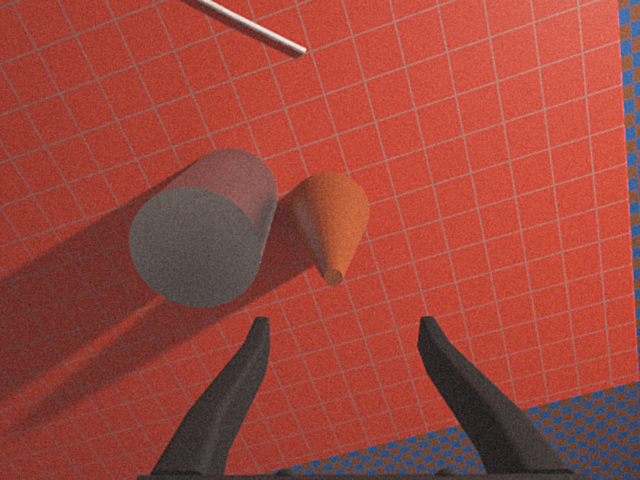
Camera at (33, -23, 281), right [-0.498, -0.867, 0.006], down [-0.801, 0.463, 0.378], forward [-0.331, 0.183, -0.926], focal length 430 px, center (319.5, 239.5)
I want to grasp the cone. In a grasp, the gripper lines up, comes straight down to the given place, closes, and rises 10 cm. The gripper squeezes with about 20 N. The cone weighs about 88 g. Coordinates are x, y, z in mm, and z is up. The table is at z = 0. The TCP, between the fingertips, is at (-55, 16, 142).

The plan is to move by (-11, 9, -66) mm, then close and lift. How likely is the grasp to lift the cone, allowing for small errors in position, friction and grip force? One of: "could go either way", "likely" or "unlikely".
unlikely
